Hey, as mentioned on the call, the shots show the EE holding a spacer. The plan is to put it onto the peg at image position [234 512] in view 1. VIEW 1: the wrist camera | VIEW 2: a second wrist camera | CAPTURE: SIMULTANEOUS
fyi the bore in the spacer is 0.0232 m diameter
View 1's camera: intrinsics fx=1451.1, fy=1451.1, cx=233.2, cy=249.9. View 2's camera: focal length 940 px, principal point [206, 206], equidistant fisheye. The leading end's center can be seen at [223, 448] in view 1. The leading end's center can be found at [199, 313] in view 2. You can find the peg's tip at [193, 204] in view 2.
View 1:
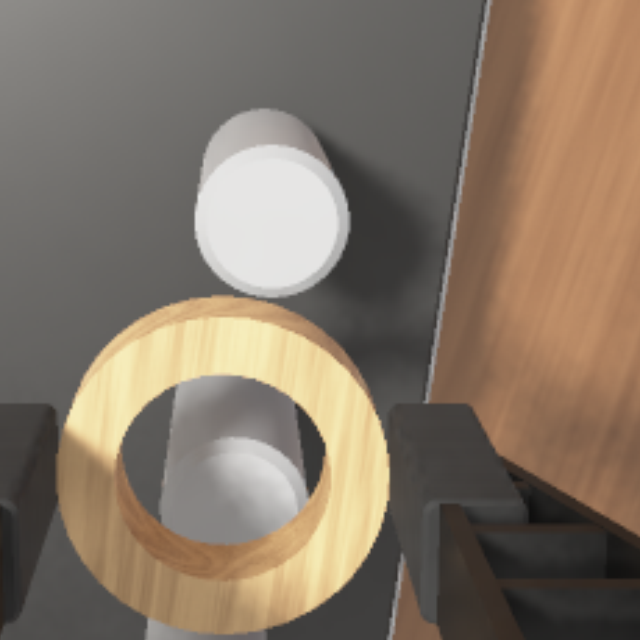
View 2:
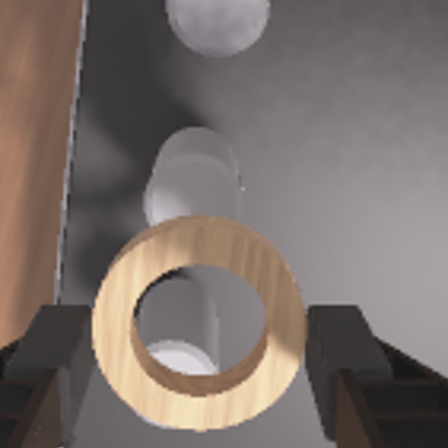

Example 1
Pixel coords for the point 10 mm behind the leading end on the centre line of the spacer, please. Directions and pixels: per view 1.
[222, 478]
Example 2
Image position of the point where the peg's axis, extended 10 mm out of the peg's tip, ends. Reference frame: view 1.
[234, 542]
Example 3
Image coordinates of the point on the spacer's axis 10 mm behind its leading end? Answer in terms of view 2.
[199, 331]
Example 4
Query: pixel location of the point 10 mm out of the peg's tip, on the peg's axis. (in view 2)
[193, 214]
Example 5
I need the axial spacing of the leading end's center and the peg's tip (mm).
20.4 mm
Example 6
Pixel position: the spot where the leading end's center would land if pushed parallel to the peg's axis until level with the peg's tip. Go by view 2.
[200, 282]
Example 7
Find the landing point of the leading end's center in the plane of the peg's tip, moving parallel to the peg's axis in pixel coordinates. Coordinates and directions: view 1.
[224, 396]
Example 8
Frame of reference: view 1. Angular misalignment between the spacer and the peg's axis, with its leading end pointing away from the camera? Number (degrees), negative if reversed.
0
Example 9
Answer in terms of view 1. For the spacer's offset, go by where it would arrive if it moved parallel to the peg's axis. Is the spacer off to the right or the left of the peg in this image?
The left
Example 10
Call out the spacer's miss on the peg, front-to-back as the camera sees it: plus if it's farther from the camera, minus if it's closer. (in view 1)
-15.6 mm
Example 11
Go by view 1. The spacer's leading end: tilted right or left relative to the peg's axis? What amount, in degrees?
0°
